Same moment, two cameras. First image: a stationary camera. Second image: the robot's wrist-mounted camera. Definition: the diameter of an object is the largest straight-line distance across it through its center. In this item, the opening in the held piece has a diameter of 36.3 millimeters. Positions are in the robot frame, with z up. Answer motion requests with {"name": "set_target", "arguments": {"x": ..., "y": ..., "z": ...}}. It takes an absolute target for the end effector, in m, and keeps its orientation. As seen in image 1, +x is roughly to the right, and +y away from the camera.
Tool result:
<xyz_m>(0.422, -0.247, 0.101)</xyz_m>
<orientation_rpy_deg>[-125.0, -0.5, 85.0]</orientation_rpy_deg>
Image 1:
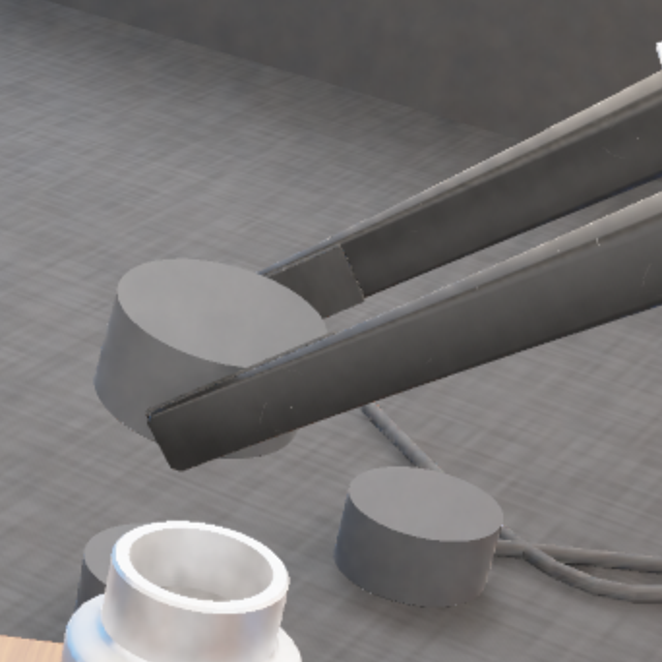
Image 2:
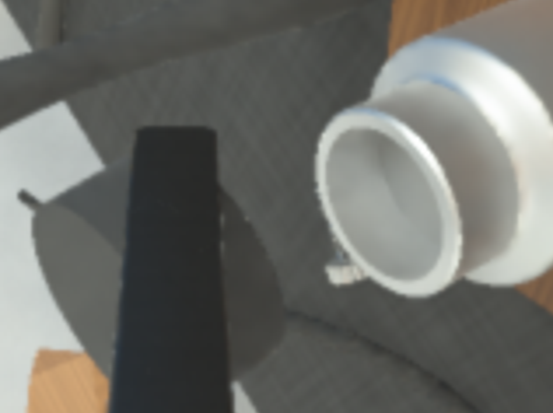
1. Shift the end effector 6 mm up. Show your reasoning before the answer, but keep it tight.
Now at (0.422, -0.247, 0.101)
Move by (0.000, 0.000, 0.006)
x: 0.422 + 0.000 = 0.422
y: -0.247 + 0.000 = -0.247
z: 0.101 + 0.006 = 0.107
=> {"name": "set_target", "arguments": {"x": 0.422, "y": -0.247, "z": 0.107}}

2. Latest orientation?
[-125.0, -0.5, 85.0]

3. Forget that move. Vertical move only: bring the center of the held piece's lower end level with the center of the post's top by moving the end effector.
{"name": "set_target", "arguments": {"x": 0.422, "y": -0.247, "z": 0.067}}
